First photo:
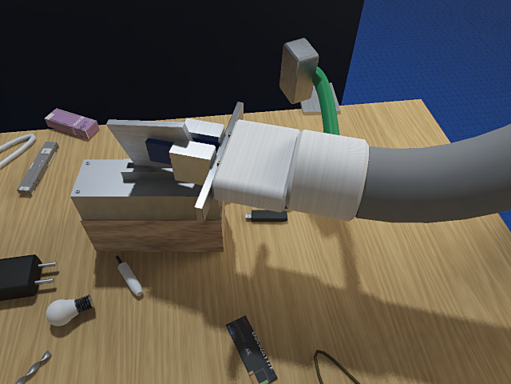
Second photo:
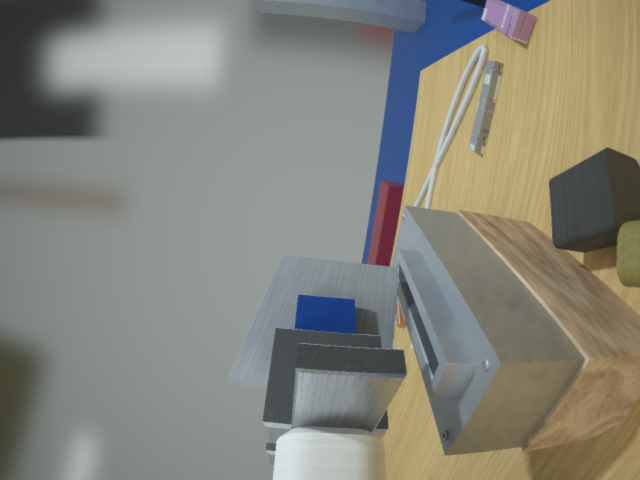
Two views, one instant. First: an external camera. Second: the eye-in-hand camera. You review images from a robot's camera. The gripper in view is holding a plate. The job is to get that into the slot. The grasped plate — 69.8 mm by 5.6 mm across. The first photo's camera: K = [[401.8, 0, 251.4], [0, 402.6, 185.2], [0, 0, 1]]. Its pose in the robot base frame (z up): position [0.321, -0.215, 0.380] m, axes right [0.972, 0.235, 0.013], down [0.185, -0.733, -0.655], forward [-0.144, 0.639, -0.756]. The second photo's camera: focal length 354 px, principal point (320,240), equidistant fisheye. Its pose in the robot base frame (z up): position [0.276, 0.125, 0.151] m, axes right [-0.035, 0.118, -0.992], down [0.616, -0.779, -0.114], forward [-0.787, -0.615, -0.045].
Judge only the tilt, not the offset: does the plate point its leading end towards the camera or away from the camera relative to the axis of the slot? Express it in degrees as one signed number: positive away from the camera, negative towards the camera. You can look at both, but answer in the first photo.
+3
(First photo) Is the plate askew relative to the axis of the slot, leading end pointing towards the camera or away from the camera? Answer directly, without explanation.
Away
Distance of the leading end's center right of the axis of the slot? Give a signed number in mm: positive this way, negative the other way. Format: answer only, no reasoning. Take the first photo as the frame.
+4
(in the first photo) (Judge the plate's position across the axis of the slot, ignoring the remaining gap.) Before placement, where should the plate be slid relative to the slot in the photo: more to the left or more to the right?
It should be slid more to the left.
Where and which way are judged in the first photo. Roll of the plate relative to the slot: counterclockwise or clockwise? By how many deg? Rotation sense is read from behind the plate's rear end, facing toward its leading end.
14° clockwise
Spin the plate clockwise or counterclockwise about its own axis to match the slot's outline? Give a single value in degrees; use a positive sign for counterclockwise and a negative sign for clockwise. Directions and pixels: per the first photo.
+14
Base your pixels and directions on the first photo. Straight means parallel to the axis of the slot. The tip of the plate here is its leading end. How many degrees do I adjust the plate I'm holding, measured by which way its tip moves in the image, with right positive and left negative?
-13°
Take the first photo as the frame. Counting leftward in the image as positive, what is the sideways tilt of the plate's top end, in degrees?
13°
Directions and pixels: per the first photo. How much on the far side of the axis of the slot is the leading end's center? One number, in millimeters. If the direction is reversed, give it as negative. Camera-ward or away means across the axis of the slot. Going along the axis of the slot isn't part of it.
-8
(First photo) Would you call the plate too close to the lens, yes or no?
Yes
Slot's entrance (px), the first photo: (165,165)
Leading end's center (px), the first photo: (169,164)
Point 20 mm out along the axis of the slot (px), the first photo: (161,150)
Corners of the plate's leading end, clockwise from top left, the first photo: (136,160), (204,164), (203,169), (134,165)
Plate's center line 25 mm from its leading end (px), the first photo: (158,147)
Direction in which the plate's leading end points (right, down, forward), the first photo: [0.19, 0.56, 0.81]
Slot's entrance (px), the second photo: (412,309)
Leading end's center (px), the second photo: (394,329)
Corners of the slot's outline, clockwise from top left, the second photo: (398,262), (437,363), (431,377), (395,274)
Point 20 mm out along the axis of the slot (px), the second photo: (365,306)
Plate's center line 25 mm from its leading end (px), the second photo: (332,322)
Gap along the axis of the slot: 8 mm
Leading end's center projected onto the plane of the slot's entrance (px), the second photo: (411,330)
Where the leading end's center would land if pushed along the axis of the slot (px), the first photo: (170,170)
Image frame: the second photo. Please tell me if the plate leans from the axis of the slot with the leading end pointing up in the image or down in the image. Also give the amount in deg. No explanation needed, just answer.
2° down
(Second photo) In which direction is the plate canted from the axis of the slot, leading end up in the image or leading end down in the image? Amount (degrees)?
2° down
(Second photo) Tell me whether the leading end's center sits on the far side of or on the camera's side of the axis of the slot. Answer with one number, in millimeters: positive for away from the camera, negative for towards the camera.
-1
